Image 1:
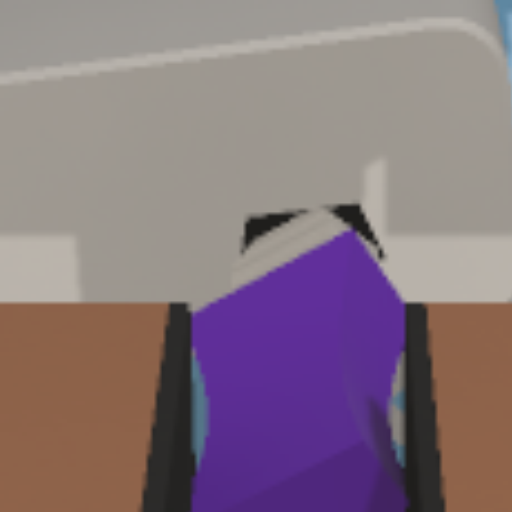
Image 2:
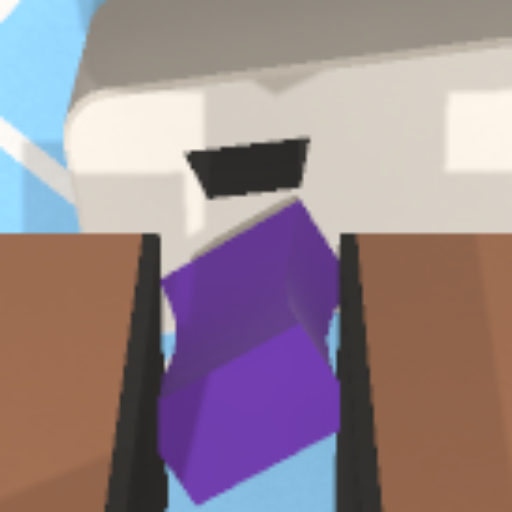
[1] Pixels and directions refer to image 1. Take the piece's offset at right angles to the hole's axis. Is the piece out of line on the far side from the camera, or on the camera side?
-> On the camera side, 2.7 mm.
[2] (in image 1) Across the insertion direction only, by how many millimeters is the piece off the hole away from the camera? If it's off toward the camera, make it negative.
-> -2.7 mm
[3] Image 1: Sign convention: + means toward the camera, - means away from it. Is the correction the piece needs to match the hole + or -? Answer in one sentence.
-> The correction is -.
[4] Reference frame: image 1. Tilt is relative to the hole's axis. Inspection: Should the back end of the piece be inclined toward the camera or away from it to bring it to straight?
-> The back end should be inclined 5° toward the camera.
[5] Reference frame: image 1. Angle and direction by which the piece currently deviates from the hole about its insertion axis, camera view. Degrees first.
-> 24° counterclockwise
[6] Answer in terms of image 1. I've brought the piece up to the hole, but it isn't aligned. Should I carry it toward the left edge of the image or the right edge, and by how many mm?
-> The right edge, 0.7 mm
